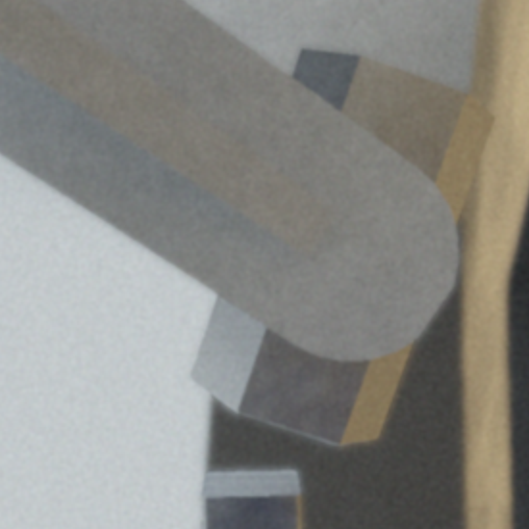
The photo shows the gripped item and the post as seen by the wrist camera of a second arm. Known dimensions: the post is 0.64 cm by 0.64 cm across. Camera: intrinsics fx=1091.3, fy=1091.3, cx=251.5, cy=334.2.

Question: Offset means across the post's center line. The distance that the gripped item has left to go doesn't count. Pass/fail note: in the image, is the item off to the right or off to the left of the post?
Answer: Off to the right
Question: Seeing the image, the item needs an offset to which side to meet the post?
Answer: The left
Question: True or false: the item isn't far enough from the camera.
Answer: False
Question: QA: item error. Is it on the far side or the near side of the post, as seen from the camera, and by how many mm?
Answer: Far side, 3.2 mm
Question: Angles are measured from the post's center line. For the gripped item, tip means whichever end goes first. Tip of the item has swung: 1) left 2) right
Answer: 1
